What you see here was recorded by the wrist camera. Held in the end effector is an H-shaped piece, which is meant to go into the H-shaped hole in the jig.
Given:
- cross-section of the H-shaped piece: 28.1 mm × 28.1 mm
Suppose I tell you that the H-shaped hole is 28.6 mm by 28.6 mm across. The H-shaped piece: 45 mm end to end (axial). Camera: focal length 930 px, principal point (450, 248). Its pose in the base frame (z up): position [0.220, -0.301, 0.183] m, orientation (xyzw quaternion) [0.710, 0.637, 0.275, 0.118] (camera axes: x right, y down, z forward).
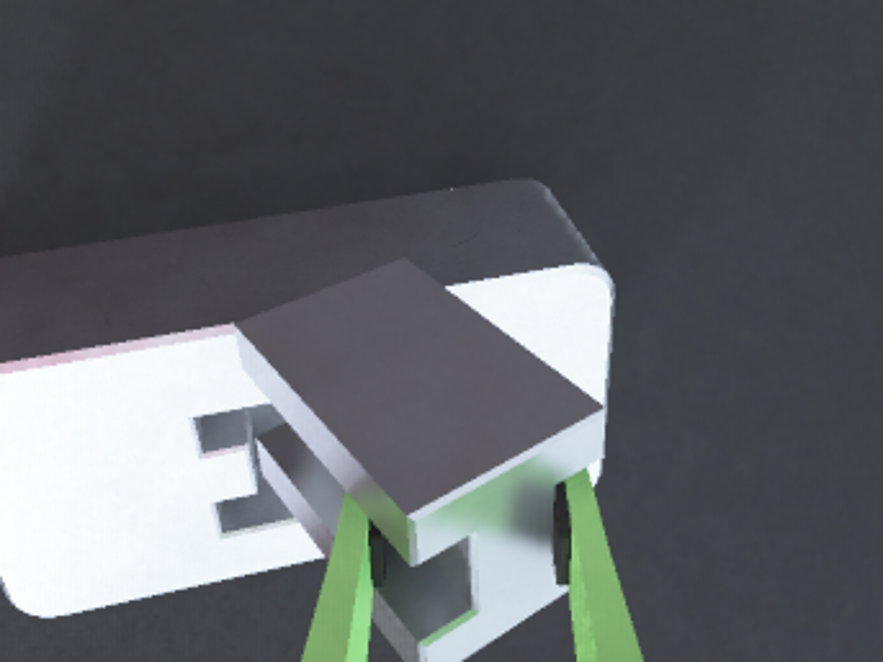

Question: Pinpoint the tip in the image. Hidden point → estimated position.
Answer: (331, 364)
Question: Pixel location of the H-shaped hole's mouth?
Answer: (290, 464)
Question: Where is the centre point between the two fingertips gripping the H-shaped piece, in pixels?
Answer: (469, 480)
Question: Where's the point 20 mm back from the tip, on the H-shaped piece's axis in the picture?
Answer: (401, 434)
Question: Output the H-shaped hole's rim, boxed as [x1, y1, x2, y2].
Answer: [198, 391, 374, 532]
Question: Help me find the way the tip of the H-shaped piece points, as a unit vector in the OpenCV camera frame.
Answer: [-0.58, -0.39, 0.72]
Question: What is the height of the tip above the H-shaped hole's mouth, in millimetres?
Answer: 10.2
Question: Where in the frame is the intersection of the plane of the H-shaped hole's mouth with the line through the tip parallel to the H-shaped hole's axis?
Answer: (323, 325)
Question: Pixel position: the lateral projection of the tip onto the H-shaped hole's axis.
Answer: (296, 507)
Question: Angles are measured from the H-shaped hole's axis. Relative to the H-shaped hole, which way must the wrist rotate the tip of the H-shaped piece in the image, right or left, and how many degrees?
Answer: Right, 21 degrees
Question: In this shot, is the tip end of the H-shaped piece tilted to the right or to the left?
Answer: It's tilted to the left.
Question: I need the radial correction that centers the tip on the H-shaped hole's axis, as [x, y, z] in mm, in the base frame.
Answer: [29.0, -8.9, 0.0]
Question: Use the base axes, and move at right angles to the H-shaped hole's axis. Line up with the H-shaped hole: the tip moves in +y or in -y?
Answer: -y
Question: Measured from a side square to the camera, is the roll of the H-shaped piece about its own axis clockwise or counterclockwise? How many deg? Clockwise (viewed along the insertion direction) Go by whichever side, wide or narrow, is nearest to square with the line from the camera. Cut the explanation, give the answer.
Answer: 29 degrees clockwise
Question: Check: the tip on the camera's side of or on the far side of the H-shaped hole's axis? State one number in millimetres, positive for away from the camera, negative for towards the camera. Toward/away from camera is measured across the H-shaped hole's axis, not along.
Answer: -28.9
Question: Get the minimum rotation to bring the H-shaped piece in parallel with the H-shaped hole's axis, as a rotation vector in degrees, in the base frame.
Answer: [21, 2, 0]
